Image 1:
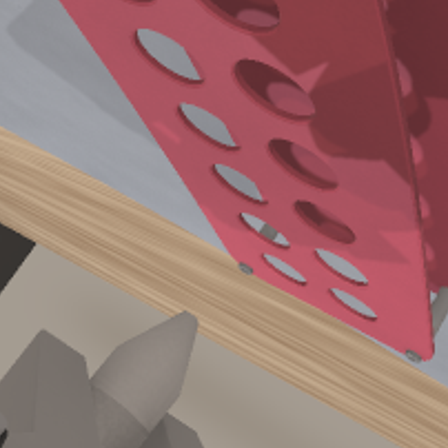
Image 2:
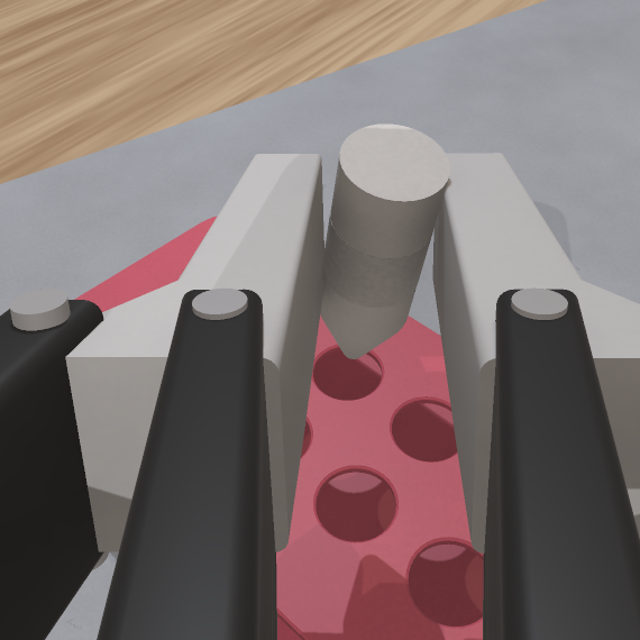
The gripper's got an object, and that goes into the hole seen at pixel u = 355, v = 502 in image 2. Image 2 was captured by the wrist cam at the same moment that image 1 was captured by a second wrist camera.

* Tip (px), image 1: (191,317)
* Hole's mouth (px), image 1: (302,166)
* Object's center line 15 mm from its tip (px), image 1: (140,381)
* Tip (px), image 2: (353,350)
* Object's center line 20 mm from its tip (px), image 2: (369,274)
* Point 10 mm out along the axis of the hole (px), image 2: (356,470)
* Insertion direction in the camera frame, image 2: [-0.01, 0.78, 0.63]
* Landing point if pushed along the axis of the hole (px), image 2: (352,465)
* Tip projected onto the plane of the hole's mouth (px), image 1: (285,173)
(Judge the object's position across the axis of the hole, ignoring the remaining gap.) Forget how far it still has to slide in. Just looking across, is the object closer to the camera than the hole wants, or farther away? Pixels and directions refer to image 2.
farther away
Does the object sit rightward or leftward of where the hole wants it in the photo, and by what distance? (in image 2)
Leftward, 0.8 mm
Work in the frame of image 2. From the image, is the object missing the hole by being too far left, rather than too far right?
Yes
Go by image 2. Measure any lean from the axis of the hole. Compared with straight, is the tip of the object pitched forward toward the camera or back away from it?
The tip is pitched back away from the camera.
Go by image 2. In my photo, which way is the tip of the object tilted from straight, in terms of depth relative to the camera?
Away from the camera
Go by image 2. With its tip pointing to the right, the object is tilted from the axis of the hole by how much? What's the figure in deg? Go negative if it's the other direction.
-7
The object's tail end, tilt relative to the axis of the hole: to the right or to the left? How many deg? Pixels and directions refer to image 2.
7° right
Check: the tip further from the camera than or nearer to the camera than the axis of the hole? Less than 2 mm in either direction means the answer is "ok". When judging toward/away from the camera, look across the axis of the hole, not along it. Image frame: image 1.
Further
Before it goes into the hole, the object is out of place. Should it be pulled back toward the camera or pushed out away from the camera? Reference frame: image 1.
Pulled back
